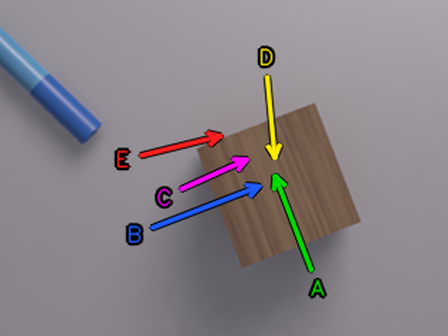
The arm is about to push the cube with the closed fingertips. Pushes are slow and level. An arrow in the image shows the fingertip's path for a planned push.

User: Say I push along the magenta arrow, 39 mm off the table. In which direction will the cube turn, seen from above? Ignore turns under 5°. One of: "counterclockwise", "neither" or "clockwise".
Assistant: clockwise
